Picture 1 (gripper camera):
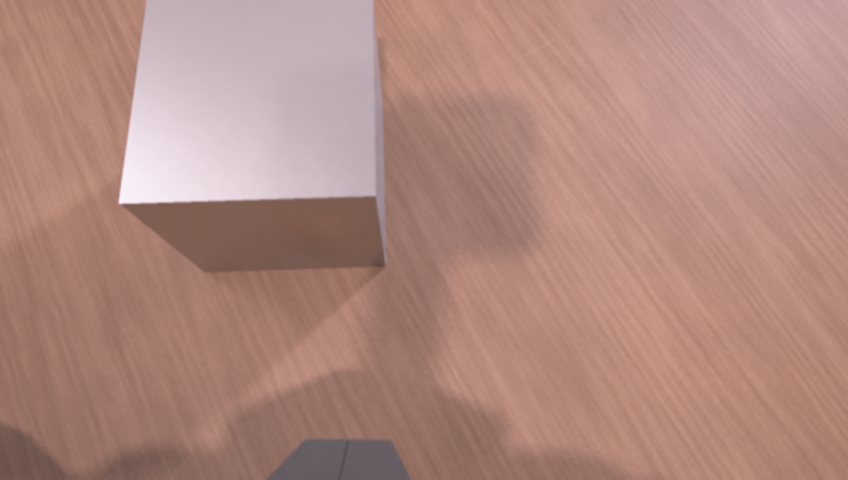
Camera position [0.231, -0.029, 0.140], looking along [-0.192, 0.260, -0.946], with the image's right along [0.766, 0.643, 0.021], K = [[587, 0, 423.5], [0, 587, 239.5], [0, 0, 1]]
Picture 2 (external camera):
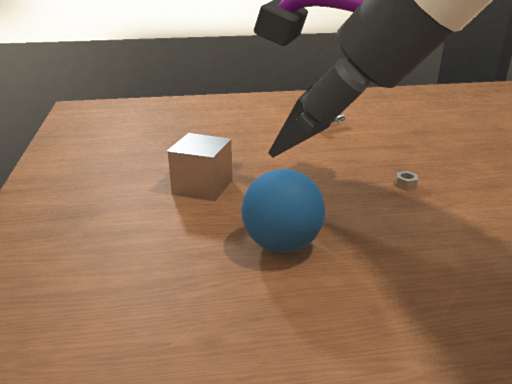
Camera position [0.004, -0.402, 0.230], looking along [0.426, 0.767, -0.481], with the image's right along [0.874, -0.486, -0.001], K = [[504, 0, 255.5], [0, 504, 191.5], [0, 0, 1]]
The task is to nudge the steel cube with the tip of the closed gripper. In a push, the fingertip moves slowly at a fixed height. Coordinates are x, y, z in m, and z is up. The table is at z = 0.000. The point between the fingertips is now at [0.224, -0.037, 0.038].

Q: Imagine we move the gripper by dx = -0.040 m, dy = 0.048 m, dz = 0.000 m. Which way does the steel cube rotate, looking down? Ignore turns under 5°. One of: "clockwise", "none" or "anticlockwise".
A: anticlockwise
